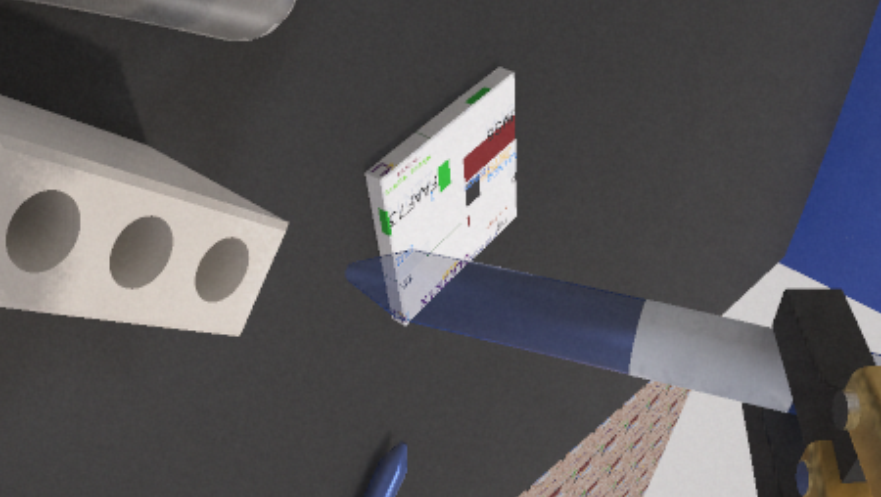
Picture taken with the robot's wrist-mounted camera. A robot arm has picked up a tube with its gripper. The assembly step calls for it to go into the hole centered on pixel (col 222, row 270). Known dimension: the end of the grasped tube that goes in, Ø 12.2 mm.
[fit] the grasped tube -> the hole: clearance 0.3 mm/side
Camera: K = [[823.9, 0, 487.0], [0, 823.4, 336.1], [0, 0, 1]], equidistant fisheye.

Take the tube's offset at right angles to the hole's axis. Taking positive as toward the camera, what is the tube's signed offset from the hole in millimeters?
-7.6 mm
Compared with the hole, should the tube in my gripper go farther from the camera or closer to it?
It should go closer to the camera.
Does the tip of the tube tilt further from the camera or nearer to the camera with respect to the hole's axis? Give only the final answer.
nearer
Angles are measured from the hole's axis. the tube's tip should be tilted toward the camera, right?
no
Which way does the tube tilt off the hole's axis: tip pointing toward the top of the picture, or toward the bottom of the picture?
down
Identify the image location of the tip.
(349, 271)
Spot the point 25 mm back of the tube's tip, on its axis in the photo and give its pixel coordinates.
(483, 301)
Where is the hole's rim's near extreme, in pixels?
(201, 258)
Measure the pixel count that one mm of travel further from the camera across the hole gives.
3.6
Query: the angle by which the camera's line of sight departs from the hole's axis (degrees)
48.8 deg
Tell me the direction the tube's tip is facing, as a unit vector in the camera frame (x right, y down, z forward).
[-0.94, -0.22, 0.26]
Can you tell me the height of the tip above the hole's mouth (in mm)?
18.9 mm
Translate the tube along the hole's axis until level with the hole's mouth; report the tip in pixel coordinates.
(276, 230)
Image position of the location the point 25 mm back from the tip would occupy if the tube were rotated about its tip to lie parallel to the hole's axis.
(463, 335)
